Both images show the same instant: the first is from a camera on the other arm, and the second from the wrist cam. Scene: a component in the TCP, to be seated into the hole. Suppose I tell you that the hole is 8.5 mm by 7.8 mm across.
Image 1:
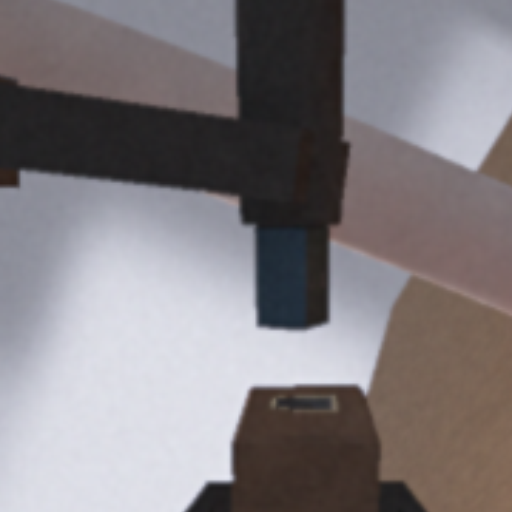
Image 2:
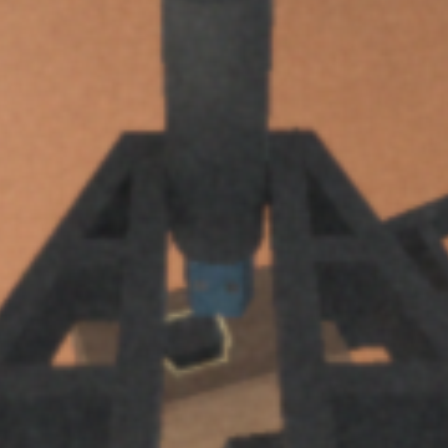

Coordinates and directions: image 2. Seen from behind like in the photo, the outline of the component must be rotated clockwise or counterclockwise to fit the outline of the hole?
counterclockwise
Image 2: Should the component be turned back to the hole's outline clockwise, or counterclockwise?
counterclockwise
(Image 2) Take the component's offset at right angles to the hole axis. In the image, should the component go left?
Yes
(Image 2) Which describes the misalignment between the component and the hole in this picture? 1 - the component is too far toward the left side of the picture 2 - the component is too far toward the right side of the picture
2
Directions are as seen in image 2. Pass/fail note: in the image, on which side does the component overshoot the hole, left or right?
Right
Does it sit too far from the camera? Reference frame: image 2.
No.
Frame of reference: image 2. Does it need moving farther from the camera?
Yes.
